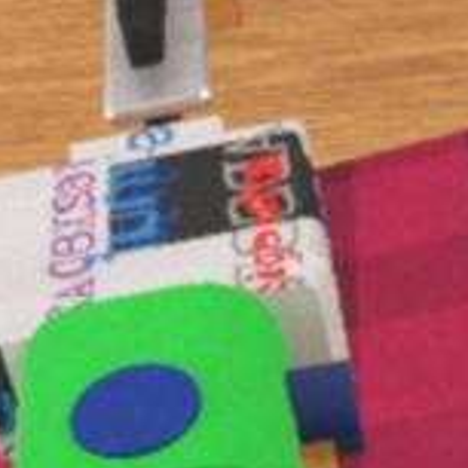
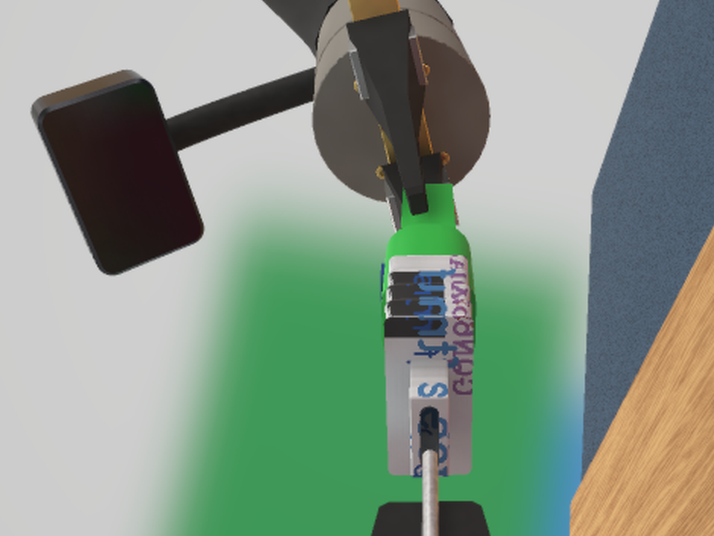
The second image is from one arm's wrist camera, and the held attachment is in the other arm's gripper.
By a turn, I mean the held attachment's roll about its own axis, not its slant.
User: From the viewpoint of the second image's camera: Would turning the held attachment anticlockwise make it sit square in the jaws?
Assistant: yes
